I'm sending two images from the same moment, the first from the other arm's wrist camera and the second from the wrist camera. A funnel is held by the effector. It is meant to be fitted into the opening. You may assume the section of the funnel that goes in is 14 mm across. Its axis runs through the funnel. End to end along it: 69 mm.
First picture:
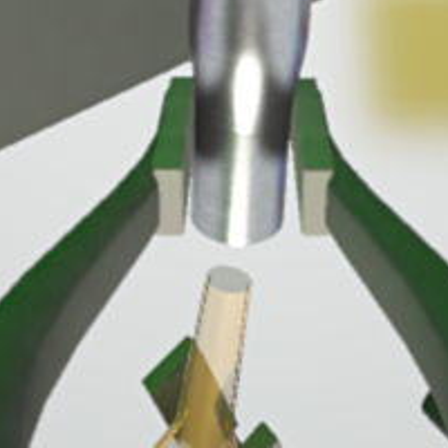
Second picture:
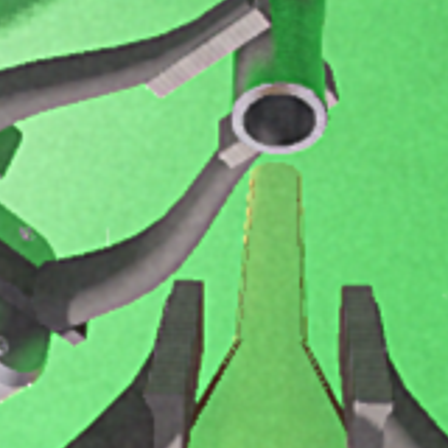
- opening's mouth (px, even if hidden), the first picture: (236, 215)
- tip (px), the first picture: (228, 279)
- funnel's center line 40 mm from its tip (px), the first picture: (201, 440)
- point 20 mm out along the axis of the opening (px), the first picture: (232, 290)
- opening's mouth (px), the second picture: (279, 121)
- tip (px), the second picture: (276, 176)
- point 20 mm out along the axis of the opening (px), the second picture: (281, 186)
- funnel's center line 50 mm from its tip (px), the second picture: (268, 415)
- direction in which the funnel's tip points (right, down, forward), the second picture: [0.02, -0.75, 0.66]
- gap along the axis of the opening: 15.3 mm
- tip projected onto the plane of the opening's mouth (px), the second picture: (275, 127)
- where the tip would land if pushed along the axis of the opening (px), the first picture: (232, 220)
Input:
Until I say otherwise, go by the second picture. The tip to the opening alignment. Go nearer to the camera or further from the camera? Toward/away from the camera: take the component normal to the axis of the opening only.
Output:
nearer
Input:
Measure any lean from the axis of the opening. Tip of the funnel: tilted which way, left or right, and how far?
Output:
3° to the right
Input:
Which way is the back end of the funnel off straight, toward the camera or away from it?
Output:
Away from the camera, by 9°.
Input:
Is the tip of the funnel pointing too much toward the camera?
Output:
Yes
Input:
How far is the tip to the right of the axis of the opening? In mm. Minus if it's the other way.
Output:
-1.1
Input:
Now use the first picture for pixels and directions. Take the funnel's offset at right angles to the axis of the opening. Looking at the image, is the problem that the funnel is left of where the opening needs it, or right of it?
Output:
It's left of it.
